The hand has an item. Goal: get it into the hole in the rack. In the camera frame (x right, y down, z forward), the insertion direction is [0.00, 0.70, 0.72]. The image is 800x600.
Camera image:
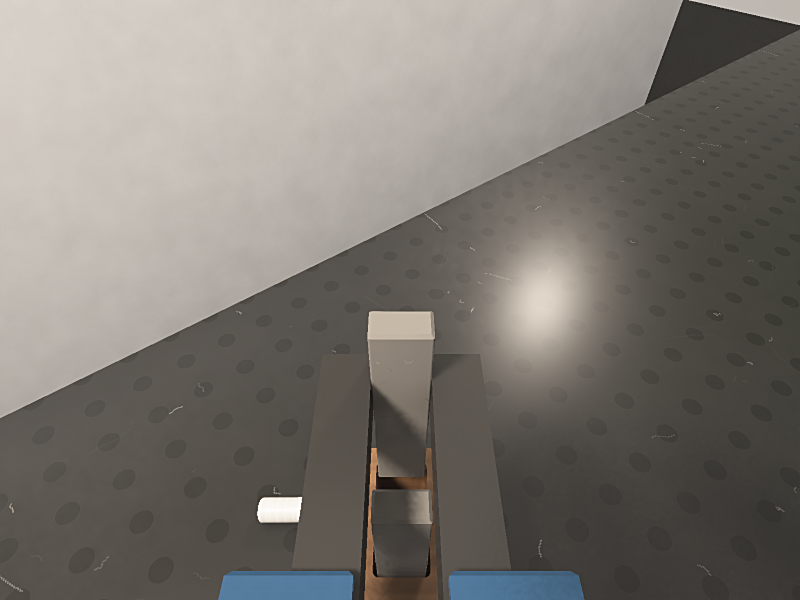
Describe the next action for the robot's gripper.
It's lined up and straight, so guide it straight in.
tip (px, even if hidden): [401, 465]
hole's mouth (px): [401, 477]
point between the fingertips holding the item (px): [401, 370]
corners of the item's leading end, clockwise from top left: [381, 455], [421, 455], [422, 476], [380, 476]
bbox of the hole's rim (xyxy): [375, 462, 427, 493]
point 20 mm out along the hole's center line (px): [401, 449]
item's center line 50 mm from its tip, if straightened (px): [401, 376]
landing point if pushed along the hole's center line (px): [401, 475]
